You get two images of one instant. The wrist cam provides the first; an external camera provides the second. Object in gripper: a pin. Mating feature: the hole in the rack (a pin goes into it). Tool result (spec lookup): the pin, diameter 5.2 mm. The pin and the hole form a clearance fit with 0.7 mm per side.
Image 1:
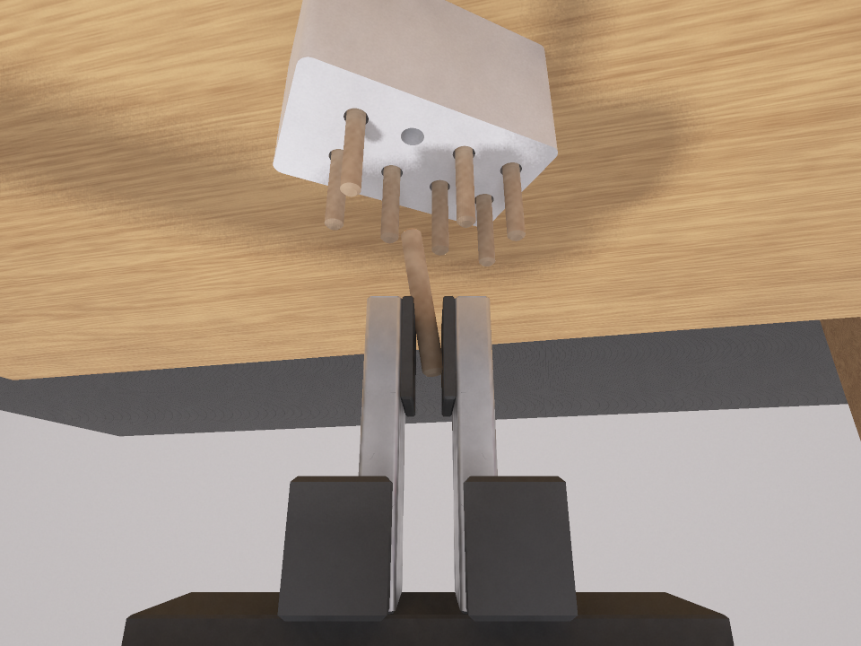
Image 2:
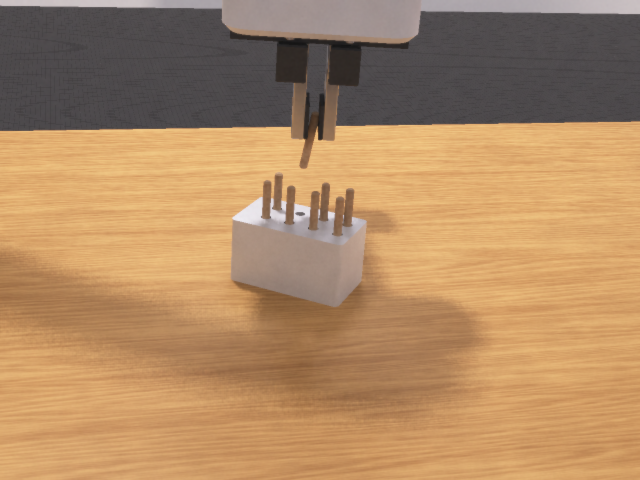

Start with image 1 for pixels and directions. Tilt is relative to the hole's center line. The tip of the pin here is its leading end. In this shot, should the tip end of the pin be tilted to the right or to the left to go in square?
It should be tilted to the right.

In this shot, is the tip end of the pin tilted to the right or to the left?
It's tilted to the left.

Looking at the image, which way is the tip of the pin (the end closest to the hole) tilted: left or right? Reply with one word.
left

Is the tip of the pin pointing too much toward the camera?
Yes

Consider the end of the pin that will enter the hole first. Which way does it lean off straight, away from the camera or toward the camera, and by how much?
Toward the camera, 3.3°

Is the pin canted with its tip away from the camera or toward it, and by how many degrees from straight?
Tip toward the camera, 3.3°
